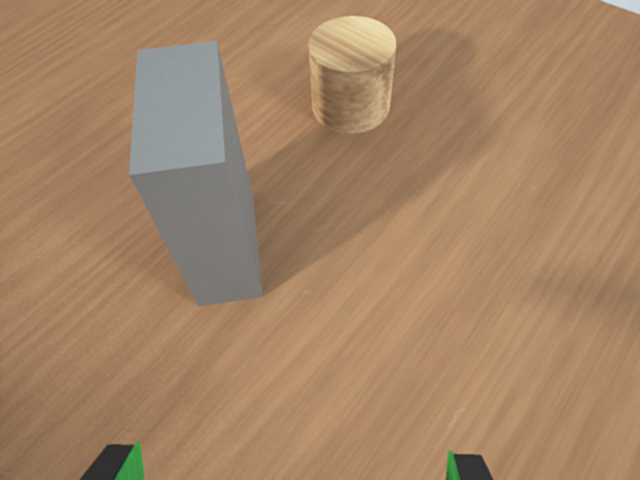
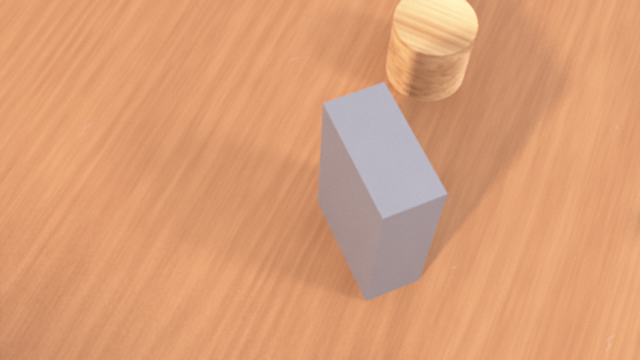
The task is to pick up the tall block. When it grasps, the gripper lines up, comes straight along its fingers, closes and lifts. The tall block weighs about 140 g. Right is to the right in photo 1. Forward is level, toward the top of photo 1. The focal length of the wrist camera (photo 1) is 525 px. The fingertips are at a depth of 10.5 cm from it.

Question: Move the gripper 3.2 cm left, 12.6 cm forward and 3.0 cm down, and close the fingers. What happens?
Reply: It's held firmly, and lifts cleanly.

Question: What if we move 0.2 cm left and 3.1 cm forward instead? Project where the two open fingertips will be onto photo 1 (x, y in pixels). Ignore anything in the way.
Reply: (158, 316) and (419, 321)
